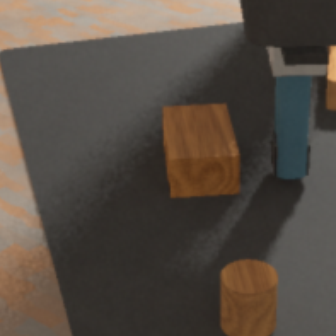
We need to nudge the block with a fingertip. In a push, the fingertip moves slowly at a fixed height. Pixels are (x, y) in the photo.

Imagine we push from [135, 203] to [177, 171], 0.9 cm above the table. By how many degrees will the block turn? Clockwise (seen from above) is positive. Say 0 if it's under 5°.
-18
